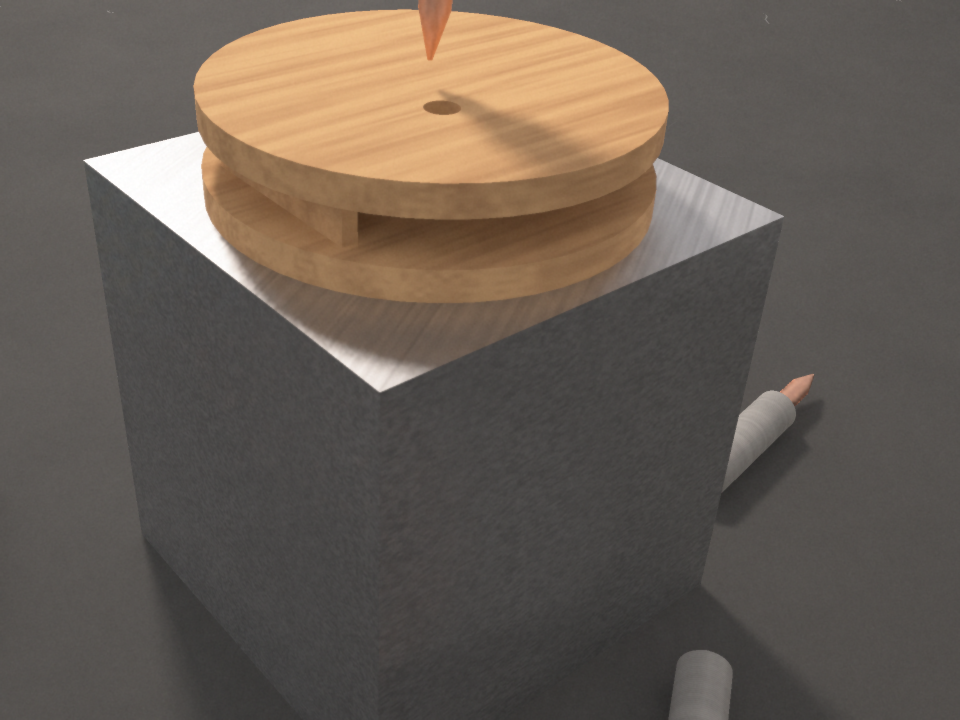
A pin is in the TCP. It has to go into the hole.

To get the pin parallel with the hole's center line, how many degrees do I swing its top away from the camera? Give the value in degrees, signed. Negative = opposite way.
-12.4
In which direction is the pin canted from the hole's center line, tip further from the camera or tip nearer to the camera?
Nearer
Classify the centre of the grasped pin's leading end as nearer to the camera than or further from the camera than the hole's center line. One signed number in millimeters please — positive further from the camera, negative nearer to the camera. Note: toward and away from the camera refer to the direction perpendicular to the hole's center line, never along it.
11.4
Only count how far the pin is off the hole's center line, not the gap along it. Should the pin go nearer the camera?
Yes
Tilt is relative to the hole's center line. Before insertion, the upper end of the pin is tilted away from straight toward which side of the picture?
Right
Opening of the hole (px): (442, 107)
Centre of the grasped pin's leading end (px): (429, 60)
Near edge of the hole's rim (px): (442, 114)
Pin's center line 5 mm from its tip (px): (432, 30)
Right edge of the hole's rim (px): (461, 108)
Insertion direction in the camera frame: [-0.05, 0.83, 0.56]
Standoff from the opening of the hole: 4.1 mm
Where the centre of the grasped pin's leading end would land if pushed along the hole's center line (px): (429, 82)
